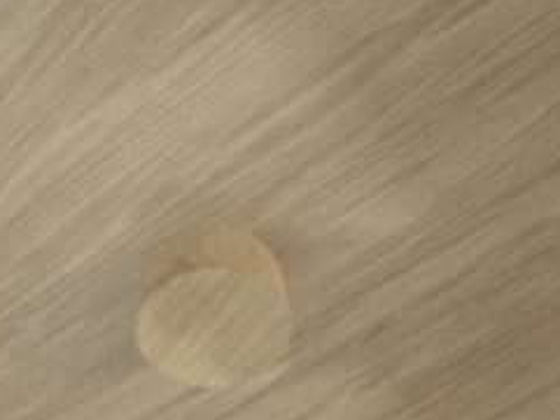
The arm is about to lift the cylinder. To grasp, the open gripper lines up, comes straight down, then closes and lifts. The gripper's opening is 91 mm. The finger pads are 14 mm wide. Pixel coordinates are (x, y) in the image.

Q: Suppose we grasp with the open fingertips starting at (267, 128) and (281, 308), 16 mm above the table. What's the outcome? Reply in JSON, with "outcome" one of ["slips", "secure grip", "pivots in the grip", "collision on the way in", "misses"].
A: {"outcome": "collision on the way in"}
